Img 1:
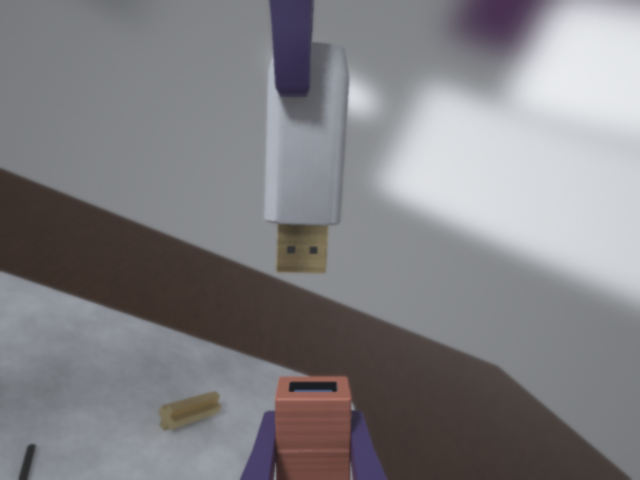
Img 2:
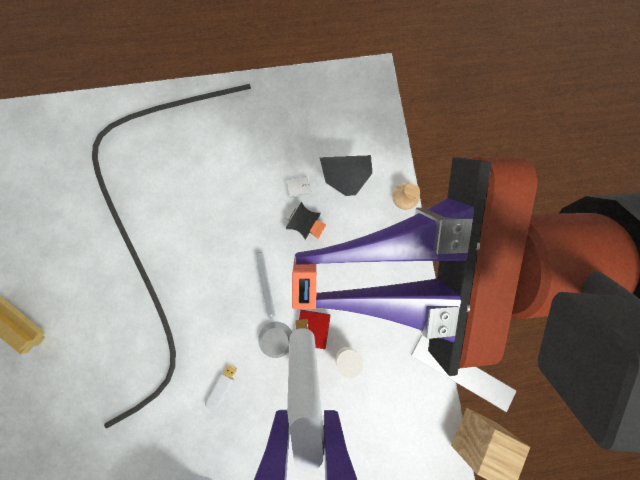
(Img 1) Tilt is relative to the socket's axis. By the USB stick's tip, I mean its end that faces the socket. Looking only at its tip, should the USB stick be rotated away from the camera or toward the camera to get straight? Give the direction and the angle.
Toward the camera, 3°
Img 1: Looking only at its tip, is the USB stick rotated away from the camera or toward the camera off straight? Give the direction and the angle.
Away from the camera, 3°
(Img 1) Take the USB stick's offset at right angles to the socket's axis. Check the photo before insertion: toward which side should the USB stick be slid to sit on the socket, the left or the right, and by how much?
The right, 3.1 mm
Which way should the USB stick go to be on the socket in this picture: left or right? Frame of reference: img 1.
right
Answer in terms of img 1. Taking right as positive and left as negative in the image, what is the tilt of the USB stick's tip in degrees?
-3°
